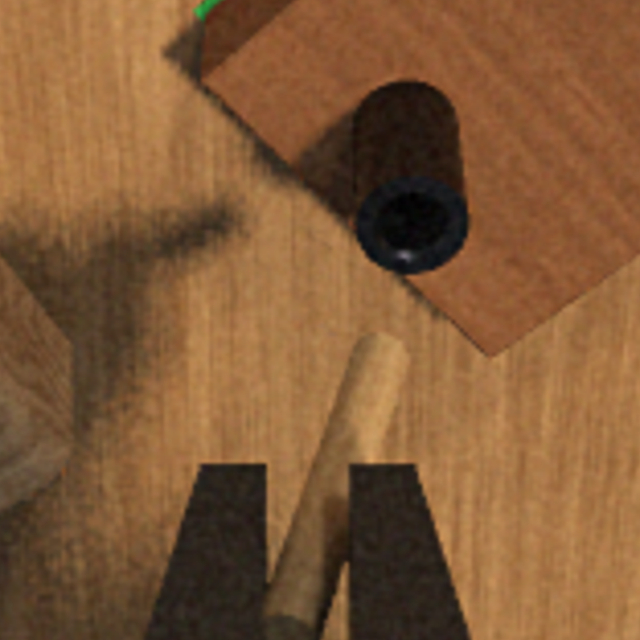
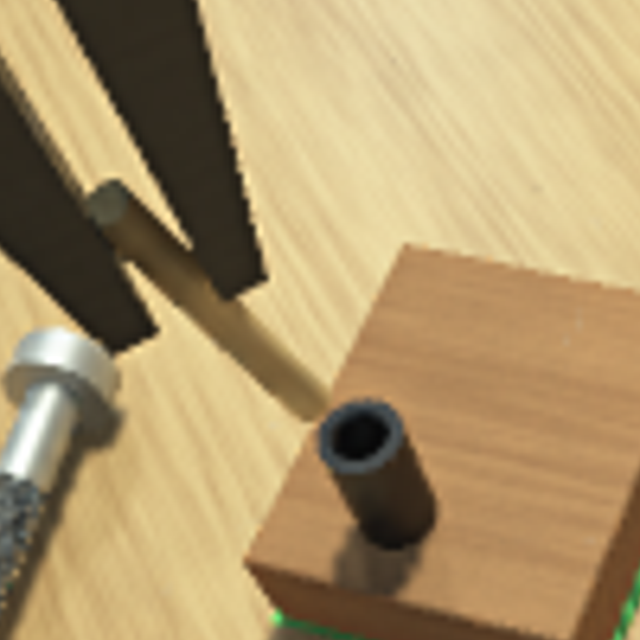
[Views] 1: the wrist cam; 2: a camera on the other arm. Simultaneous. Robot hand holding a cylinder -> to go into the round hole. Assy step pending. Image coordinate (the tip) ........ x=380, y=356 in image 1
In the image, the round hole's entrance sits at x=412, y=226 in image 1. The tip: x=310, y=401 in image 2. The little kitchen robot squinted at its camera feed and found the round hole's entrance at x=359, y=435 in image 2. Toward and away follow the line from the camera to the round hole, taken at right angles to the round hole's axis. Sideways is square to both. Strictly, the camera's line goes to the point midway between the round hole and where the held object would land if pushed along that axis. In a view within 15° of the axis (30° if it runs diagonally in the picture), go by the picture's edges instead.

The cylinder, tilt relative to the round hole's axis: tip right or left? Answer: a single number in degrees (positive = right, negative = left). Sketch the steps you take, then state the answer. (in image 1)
Tip at x=380, y=356
30 mm back along its center line: x=306, y=576
If it were straight, that would be at x=390, y=587
The difference has a component of 83.5 px left
At about 13.09 px/mm, that's 83.5 / 13.09 = 6.4 mm
Its back end leans asin(6.4 / 30) = 12° that way, so its tip points right
Answer: 12
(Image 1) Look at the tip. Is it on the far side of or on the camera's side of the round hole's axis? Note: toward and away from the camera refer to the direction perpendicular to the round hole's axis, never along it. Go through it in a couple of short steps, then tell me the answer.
Image 1: tip at x=380, y=356, round hole at x=412, y=226
Image 2: tip at x=310, y=401, round hole at x=359, y=435
Let g be the gap along the axis, d the offset away from image 1's camera, and s the offset to the right in image 1
s ≈ -3.5 mm
In image 1 it looks 11.0 mm out along the axis: 0.53 g + 0.85 d + 0.02 s = 11.0
In image 2 it looks 5.5 mm out along the axis: 0.61 g - 0.79 d + 0.1 s = 5.5
Solving: g = 14.6 mm, d = 3.9 mm
Answer: Far side
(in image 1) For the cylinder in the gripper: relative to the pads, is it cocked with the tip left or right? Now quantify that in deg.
Right, 12°
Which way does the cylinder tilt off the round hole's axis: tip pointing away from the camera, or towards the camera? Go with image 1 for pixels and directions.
Away
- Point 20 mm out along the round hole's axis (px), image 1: x=421, y=354
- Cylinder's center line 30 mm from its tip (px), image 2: x=152, y=248
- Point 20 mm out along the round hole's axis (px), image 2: x=307, y=331
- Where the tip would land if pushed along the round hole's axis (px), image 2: x=348, y=473
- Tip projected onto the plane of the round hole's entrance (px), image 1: x=376, y=264
